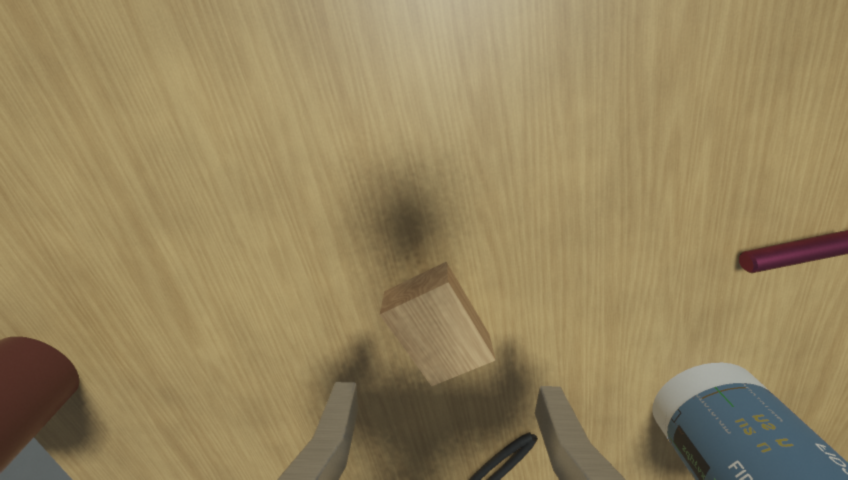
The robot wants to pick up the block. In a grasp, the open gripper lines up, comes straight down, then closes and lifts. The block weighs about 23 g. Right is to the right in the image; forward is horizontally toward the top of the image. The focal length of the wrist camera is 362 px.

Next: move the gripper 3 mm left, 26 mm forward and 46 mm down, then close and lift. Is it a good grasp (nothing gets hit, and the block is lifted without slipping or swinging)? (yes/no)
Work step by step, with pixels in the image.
Open fingertips: (364, 278) and (511, 281)
Their height above the table: 11 mm
Way in: clear.
The fingers overlap it by 9 mm from their tips.
They meet a corner or a slope.
That's too steep for friction to hold.
Answer: no

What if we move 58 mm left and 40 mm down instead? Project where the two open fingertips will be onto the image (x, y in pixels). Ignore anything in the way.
(253, 331) and (396, 334)

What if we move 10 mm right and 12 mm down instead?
(386, 373) and (552, 377)

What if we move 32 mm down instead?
(369, 342) and (518, 344)
